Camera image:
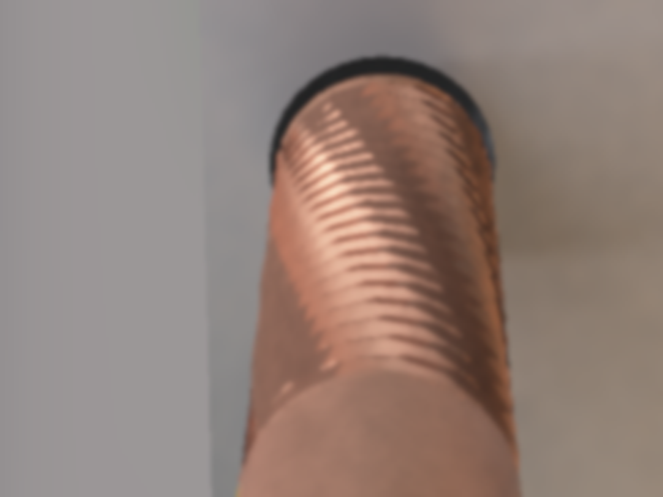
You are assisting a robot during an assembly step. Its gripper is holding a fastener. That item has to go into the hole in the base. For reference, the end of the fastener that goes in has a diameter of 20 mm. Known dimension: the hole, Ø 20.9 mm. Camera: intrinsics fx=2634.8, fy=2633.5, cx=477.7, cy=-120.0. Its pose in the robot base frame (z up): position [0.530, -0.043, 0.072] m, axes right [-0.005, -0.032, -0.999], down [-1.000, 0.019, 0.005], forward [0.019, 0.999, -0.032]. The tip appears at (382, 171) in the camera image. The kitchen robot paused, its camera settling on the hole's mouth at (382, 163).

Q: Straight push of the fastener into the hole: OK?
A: Yes. It's lined up and straight, so guide it straight in.
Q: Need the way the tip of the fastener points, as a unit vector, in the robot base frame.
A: [0.27, 0.96, 0.00]
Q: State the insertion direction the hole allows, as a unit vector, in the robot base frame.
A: [0.27, 0.96, 0.00]
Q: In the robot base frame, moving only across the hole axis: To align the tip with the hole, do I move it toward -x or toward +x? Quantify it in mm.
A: +x, 0.3 mm
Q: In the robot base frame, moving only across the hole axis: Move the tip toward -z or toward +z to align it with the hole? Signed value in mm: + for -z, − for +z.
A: 0.0
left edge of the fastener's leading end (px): (284, 170)
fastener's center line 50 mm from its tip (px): (381, 415)
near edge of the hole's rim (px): (383, 56)
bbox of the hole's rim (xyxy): [269, 56, 494, 268]
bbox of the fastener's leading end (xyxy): [284, 78, 480, 262]
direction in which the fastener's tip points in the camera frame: [-0.03, -0.25, 0.97]
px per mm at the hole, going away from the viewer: 10.2
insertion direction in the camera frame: [-0.03, -0.25, 0.97]
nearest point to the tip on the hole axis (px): (382, 167)
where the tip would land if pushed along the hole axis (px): (382, 167)
